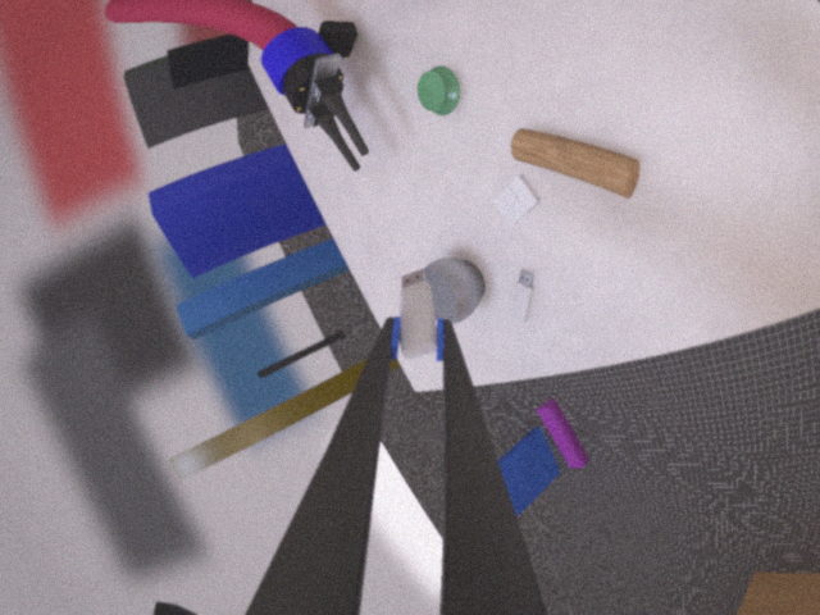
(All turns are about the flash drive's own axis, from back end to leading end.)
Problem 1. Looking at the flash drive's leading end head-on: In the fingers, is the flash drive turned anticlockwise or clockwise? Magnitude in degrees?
24.6° clockwise
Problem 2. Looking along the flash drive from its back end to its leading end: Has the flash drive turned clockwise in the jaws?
no
